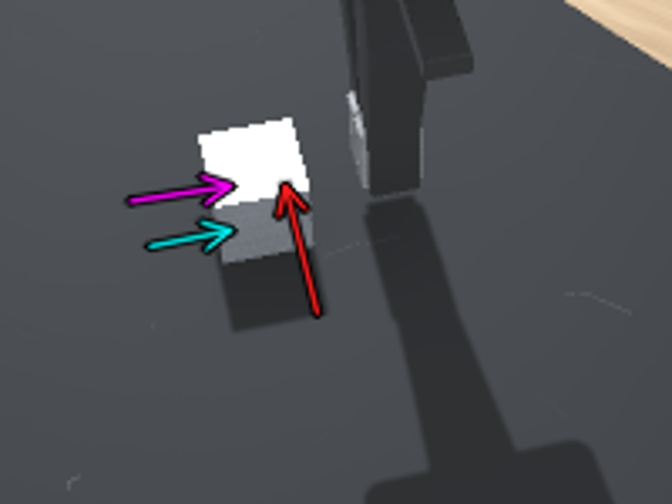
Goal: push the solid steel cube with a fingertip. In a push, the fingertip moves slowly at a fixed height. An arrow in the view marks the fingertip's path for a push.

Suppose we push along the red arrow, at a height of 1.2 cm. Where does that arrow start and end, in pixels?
From (317, 313) to (285, 186)

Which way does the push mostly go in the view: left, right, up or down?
up

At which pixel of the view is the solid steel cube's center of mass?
(256, 191)

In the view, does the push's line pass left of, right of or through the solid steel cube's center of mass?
Right of it

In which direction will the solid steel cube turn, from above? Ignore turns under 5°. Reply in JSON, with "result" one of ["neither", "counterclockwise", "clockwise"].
{"result": "counterclockwise"}
